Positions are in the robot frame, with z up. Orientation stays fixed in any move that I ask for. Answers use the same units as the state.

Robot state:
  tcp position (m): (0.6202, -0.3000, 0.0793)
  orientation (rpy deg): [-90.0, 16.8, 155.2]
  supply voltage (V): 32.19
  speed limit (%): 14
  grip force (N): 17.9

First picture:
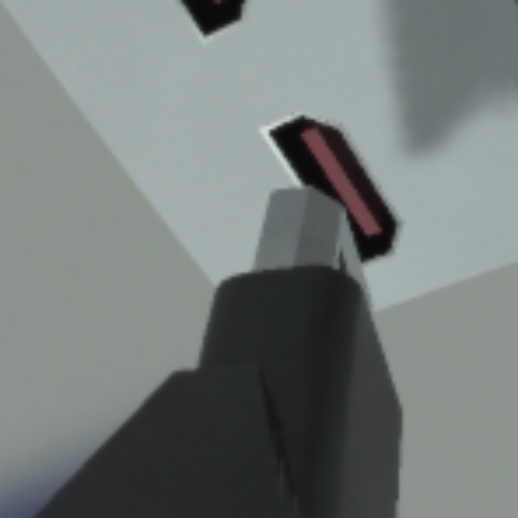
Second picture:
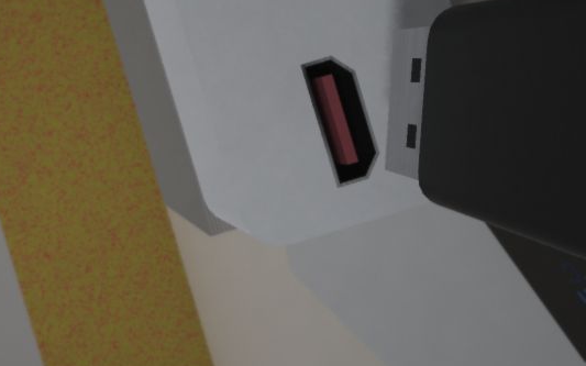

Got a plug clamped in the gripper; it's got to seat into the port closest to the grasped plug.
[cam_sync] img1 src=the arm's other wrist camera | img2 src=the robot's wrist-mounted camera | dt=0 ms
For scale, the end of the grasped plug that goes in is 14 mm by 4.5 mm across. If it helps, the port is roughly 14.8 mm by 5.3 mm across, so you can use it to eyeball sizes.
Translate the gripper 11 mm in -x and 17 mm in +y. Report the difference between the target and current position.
(-0.0110, 0.0170, 0.0000)
